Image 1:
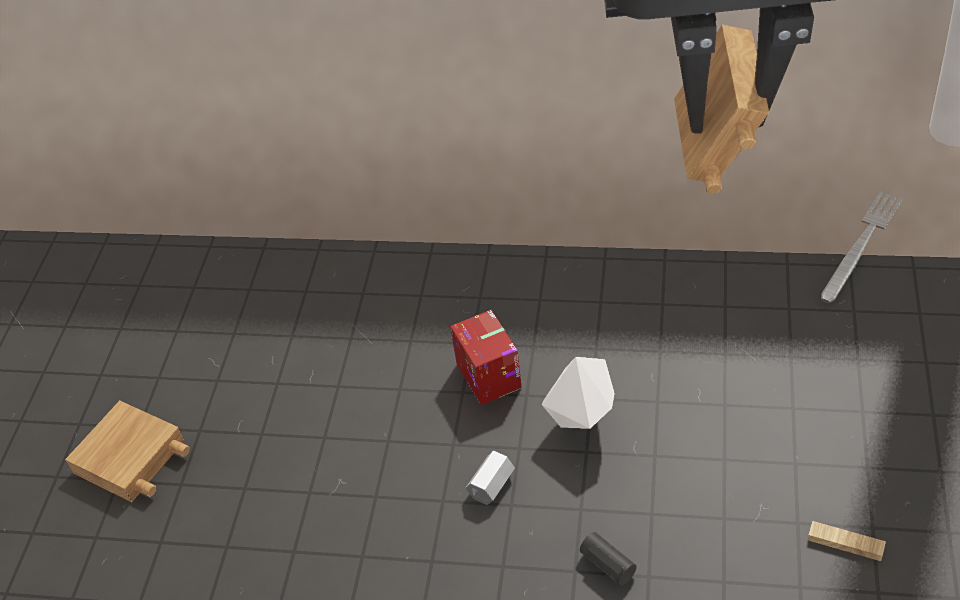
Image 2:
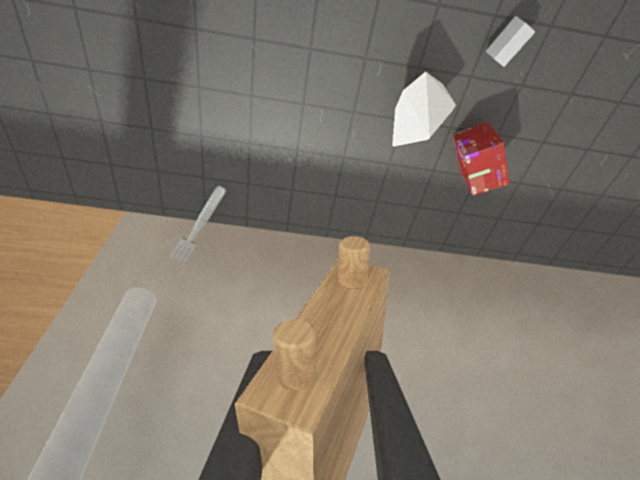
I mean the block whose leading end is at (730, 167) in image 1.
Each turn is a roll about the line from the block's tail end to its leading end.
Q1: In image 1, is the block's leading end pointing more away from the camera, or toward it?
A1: toward

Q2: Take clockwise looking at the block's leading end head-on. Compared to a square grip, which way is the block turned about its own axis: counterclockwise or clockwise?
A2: clockwise

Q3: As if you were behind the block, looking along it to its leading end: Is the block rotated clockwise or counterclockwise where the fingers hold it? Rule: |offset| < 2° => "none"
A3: counterclockwise

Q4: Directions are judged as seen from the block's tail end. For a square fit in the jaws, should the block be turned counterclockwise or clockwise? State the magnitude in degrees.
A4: 23° clockwise

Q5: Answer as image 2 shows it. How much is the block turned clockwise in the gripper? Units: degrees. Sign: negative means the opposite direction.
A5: 23
